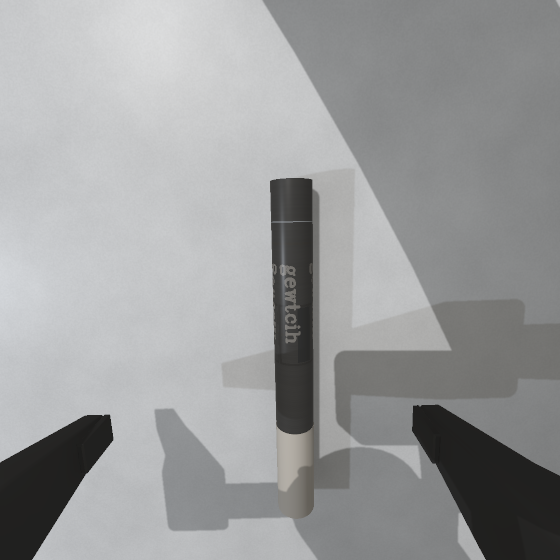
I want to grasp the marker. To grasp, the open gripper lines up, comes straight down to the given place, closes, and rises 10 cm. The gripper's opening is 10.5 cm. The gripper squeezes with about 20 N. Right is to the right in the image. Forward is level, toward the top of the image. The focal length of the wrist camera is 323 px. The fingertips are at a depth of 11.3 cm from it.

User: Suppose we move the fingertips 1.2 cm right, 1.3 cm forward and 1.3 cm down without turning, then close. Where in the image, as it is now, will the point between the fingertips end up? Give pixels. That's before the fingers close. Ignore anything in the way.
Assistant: [294, 369]

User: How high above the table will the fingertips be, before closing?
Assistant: 1.8 cm

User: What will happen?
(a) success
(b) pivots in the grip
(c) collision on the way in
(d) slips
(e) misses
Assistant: e
